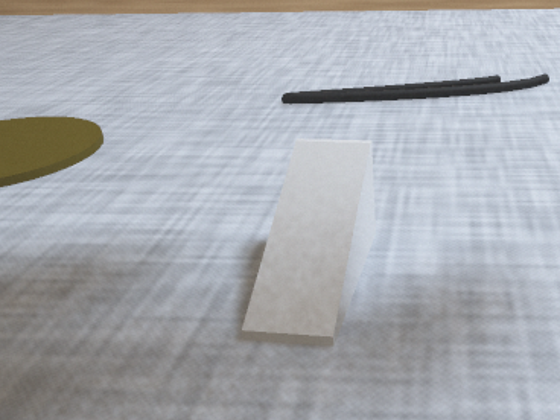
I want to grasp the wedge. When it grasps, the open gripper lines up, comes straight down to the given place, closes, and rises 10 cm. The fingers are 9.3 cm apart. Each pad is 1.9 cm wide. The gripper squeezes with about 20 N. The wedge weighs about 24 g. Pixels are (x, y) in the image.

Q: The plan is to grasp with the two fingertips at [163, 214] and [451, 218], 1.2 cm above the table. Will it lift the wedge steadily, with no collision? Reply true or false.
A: true
